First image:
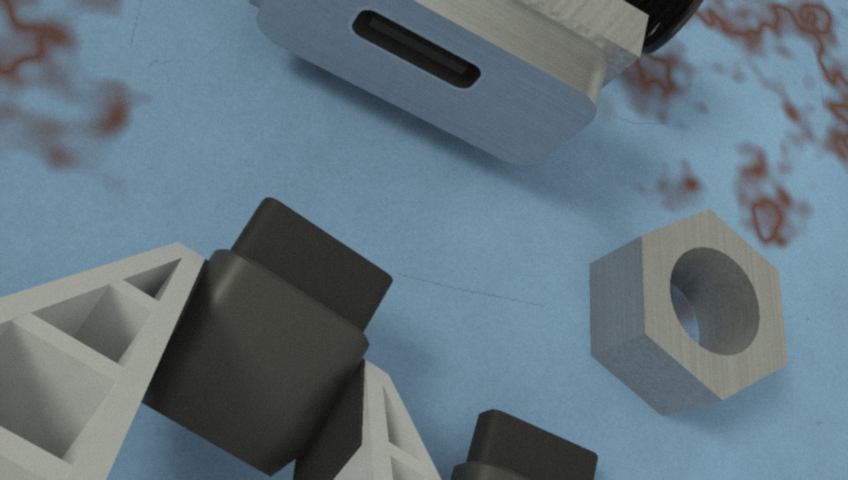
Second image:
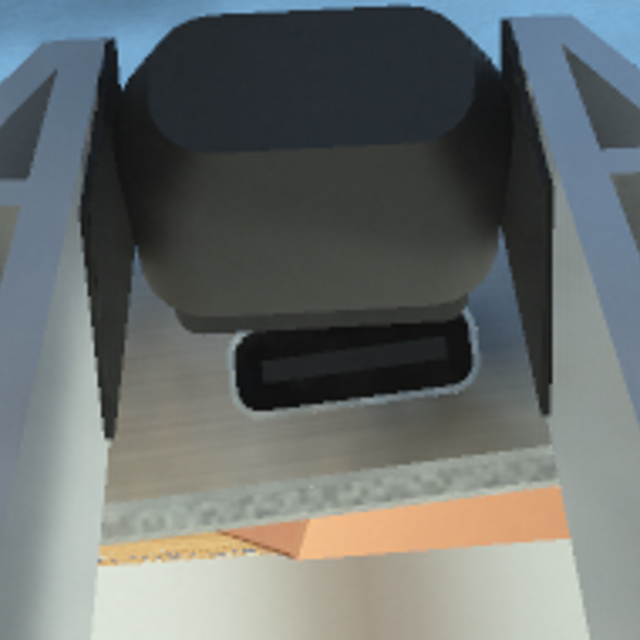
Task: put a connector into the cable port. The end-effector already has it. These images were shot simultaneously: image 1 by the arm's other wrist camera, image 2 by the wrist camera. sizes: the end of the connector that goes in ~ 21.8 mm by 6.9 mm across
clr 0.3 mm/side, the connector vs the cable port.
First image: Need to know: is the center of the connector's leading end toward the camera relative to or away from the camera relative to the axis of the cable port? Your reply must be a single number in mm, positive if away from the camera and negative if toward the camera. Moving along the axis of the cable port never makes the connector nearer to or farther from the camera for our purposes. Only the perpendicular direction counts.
0

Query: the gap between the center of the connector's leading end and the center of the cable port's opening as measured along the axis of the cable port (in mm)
38 mm

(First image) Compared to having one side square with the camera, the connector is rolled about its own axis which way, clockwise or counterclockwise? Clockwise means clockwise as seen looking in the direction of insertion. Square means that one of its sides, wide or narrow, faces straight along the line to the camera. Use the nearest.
Clockwise

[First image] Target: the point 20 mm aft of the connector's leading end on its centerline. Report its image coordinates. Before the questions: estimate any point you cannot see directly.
(254, 361)

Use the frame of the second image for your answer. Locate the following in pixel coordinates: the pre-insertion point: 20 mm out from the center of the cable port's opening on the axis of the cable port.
(319, 327)

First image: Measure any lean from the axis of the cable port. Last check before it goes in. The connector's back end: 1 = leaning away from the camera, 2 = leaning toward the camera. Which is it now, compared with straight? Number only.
1

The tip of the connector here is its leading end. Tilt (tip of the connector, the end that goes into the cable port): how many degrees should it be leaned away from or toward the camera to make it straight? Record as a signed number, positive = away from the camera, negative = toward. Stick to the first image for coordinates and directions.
11°

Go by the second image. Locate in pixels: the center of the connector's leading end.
(321, 285)

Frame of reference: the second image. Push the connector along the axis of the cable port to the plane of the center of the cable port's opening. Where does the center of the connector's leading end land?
(382, 353)

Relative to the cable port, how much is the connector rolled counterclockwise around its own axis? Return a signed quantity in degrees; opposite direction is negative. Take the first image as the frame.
-3

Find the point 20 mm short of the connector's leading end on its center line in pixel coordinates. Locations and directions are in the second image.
(315, 166)

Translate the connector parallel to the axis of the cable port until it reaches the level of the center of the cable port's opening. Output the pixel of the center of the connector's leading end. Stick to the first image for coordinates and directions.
(401, 42)

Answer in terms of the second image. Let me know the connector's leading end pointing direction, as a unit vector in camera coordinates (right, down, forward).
[0.01, 0.52, 0.85]

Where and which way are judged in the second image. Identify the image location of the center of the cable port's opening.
(352, 358)

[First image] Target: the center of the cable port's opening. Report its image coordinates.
(416, 50)

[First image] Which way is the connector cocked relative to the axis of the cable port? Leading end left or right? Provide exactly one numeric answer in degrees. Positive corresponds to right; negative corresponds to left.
11

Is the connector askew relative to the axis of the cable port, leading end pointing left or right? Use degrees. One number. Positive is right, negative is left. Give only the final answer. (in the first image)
11

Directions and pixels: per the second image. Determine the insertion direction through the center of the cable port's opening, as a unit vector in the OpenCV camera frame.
[0.14, 0.31, 0.94]

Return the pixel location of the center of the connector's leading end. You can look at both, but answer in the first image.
(328, 240)
